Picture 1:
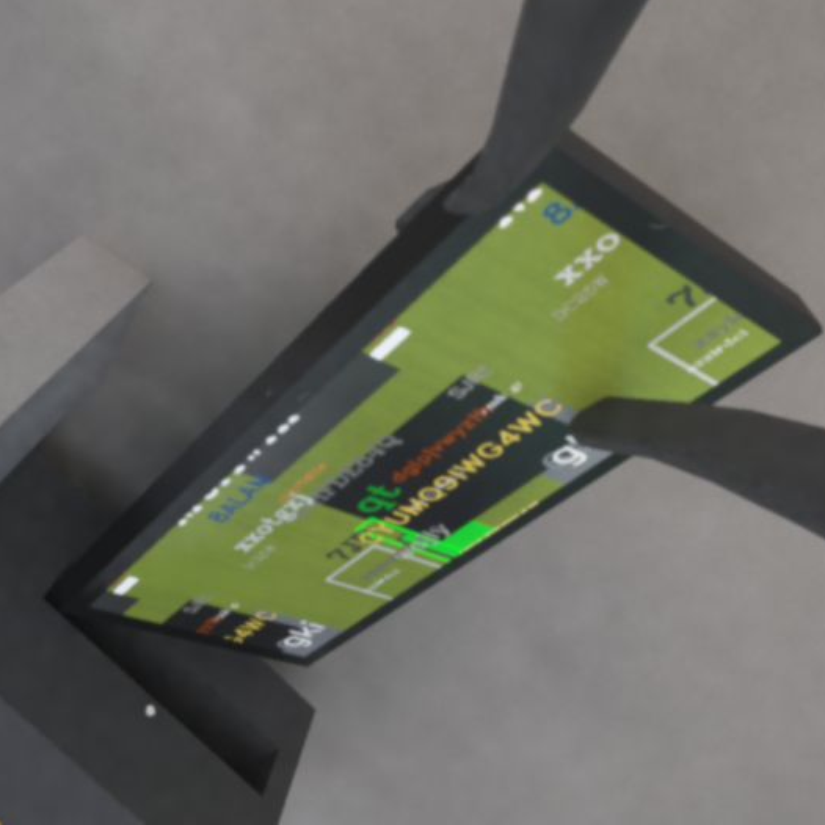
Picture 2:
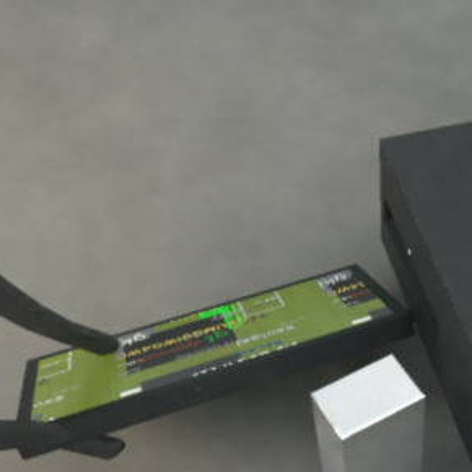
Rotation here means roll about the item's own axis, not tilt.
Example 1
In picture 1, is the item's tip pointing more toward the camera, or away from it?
away
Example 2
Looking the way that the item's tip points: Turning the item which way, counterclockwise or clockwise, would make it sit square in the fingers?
clockwise
